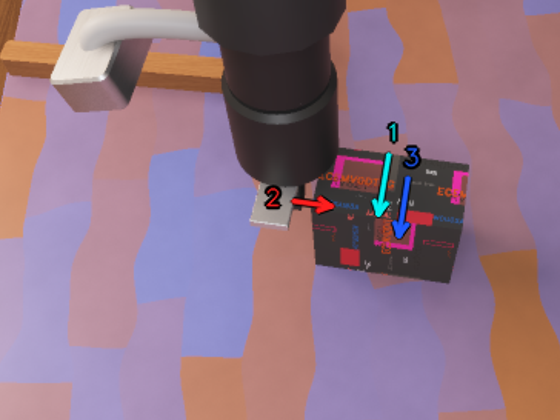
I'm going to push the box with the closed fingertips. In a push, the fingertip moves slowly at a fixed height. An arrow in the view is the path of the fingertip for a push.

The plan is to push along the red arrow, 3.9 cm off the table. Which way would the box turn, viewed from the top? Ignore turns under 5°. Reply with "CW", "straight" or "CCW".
straight
